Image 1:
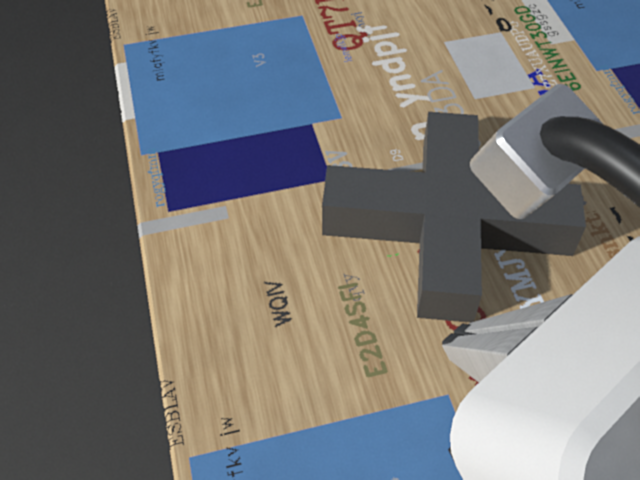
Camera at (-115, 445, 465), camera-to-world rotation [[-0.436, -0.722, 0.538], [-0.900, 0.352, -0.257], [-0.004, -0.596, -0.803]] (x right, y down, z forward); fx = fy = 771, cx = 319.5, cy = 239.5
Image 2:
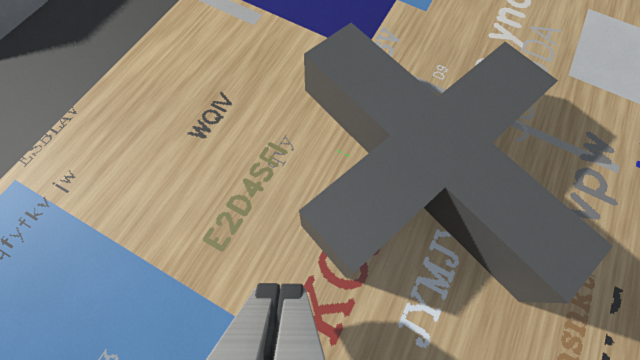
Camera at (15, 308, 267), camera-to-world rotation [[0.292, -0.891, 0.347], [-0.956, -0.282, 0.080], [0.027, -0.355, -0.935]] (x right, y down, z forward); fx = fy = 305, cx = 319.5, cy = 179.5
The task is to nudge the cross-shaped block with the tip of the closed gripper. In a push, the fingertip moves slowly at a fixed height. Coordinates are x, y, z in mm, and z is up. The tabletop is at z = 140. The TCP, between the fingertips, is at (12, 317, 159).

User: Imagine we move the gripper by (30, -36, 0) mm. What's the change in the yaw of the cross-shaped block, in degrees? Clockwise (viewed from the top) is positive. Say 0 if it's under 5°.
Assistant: -15
